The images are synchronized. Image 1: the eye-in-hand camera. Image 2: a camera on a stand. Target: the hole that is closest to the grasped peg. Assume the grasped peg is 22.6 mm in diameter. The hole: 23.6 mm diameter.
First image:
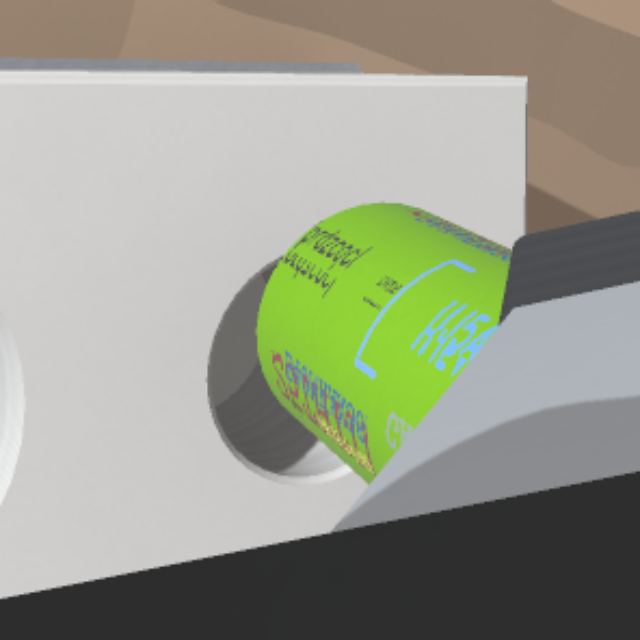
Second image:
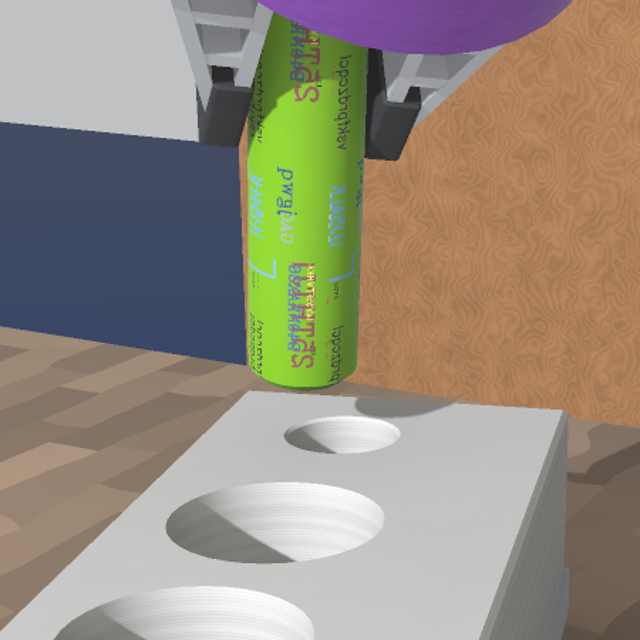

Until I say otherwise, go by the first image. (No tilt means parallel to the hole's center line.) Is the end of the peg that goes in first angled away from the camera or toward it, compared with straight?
away

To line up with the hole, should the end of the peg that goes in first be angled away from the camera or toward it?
toward

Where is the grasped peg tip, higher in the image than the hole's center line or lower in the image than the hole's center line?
Higher

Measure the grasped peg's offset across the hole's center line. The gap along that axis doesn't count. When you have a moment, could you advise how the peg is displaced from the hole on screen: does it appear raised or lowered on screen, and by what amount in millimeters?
Raised, 6 mm

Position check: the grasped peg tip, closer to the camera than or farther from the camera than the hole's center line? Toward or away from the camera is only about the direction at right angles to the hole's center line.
Closer

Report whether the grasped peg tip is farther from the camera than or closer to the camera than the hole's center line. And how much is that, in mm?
6 mm closer

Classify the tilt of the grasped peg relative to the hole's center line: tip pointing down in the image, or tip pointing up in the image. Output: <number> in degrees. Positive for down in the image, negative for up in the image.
-8

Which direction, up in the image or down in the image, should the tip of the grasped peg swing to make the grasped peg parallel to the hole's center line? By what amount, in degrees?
8° down
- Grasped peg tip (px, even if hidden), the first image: (368, 316)
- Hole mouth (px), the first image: (320, 364)
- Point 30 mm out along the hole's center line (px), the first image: (489, 415)
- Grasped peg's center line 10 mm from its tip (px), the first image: (408, 342)
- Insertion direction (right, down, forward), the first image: [-0.67, -0.03, 0.74]
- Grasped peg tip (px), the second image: (303, 369)
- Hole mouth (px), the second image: (342, 434)
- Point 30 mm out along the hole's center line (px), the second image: (340, 299)
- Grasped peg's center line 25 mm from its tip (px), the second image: (304, 261)
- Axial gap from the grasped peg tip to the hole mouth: 15 mm
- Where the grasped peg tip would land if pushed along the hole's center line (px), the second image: (304, 437)
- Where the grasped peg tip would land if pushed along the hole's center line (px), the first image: (289, 297)

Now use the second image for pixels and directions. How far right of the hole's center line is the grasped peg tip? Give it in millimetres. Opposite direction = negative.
-8
